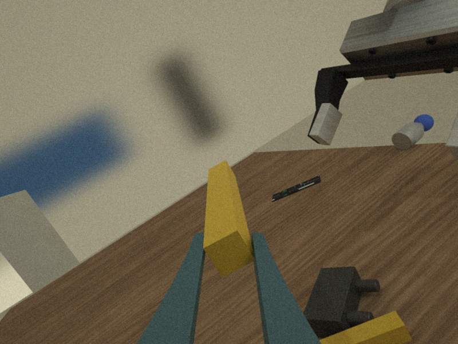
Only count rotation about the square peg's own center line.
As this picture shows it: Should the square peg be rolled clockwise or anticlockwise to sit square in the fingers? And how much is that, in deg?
29 deg clockwise
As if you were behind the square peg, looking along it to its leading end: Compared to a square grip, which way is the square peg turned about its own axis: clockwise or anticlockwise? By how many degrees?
29 deg anticlockwise
